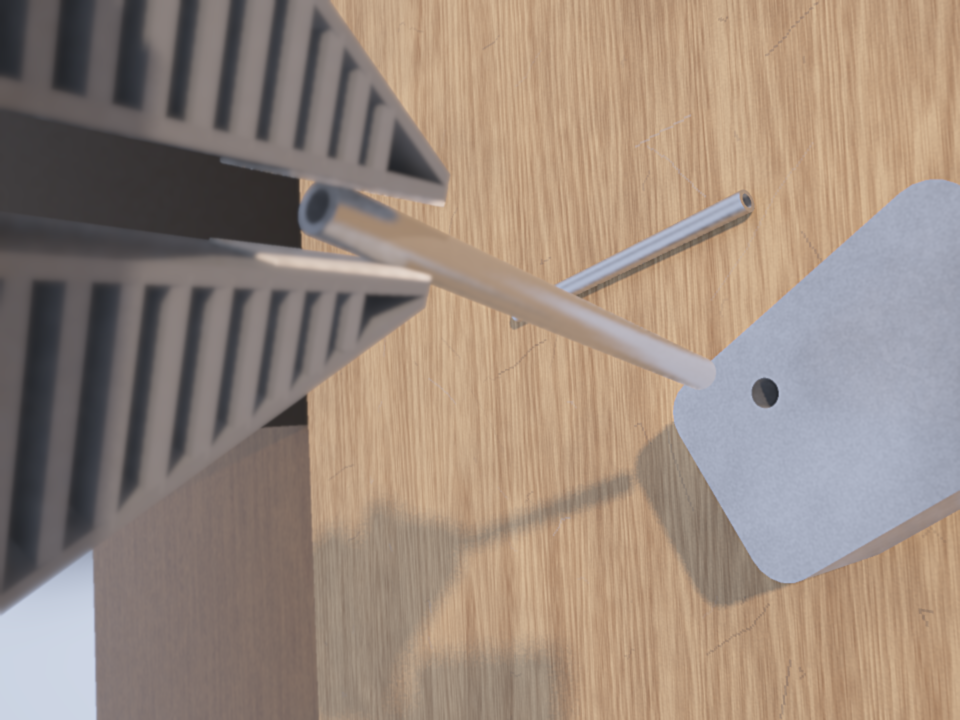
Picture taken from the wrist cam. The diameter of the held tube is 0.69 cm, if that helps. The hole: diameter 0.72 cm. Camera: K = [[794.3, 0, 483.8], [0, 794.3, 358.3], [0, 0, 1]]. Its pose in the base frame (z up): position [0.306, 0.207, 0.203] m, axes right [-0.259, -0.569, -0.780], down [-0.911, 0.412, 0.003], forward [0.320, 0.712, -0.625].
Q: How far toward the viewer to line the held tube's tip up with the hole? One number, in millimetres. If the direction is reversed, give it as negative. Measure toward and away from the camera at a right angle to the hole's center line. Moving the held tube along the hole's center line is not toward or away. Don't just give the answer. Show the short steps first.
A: Leading end at (700, 373), hole at (764, 393)
Gap along the axis ≈ 26.4 mm
Pushed straight in, it lands at (769, 371)
Its miss has a component of 5.8 px toward the viewer
Scale that way ≈ 3.88 px/mm
Offset = 5.8 / 3.88 = 1.5 mm
Answer: -1.5
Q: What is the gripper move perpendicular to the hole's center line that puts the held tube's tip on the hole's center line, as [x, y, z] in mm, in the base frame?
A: [-4.0, 3.1, 0.0]
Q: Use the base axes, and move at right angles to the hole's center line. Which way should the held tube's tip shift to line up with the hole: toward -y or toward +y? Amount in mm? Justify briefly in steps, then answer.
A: Move toward the bottom of the picture ≈ 4.9 mm, along [-0.93, 0.36, 0.00]
Move away from the viewer ≈ 1.5 mm, along [0.36, 0.93, 0.00]
y: 4.9 × 0.36 + 1.5 × 0.93 = 3.2 mm
Answer: +y, 3.2 mm
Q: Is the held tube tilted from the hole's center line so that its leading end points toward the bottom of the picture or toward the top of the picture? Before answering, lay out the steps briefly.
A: Leading end at (700, 373)
50 mm back along its center line: (571, 317)
If it were straight, that would be at (522, 377)
The difference has a component of 56.1 px toward the top of the picture
At about 5.96 px/mm, that's 56.1 / 5.96 = 9.4 mm
Its tail end leans asin(9.4 / 50) = 11° that way, so its leading end points toward the bottom of the picture
Answer: Down
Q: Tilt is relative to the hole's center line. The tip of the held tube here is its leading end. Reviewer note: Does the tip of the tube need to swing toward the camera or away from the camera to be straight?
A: The tip needs to swing 12° toward the camera.
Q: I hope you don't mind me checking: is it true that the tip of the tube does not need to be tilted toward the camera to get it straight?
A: No
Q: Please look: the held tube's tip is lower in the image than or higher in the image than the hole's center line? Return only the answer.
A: Higher
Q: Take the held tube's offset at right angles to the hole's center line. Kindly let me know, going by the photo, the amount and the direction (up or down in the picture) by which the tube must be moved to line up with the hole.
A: Down, 4.9 mm
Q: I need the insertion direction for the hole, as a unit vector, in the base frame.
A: [0.00, 0.00, -1.00]
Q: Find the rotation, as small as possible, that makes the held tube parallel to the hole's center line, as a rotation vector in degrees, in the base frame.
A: [-15, -6, 0]
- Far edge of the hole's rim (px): (751, 393)
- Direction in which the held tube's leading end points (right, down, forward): [0.63, 0.20, 0.76]
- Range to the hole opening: 19.6 cm
